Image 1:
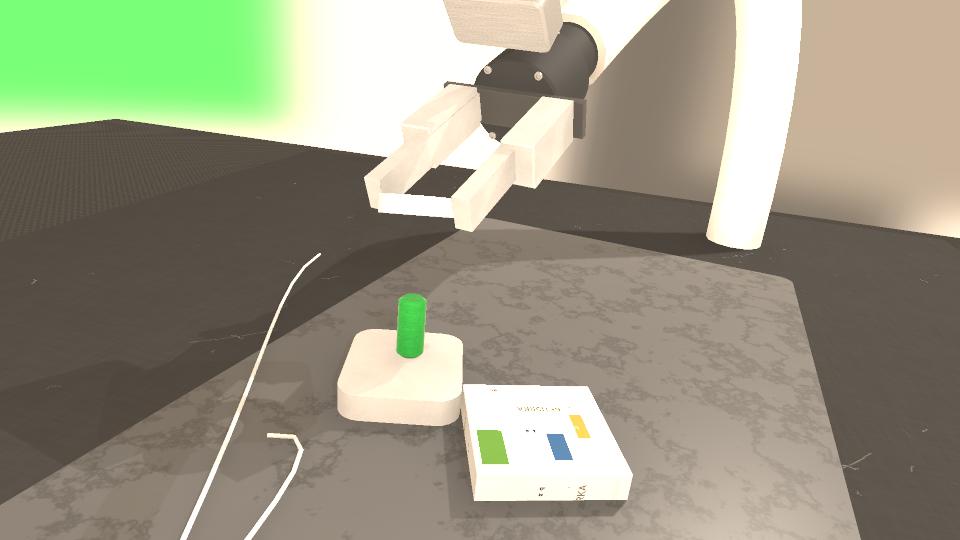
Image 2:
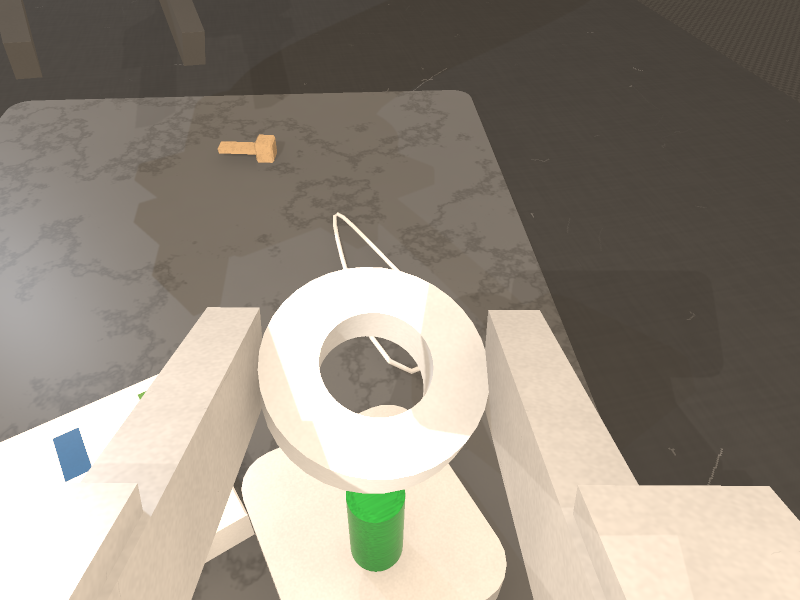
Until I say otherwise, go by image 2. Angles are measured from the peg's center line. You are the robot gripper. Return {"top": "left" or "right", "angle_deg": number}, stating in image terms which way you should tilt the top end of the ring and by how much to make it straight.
{"top": "left", "angle_deg": 7.3}

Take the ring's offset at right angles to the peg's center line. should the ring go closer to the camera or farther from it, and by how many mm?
farther from the camera, 1.7 mm

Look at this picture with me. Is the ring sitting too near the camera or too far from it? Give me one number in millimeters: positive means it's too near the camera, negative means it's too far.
+1.7 mm

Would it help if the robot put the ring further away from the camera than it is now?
Yes

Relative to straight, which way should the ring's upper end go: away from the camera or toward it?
Its upper end should go away from the camera.

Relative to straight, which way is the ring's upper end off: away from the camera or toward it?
Its upper end is off toward the camera.

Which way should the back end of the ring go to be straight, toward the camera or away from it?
Away from the camera, by 14.4°.
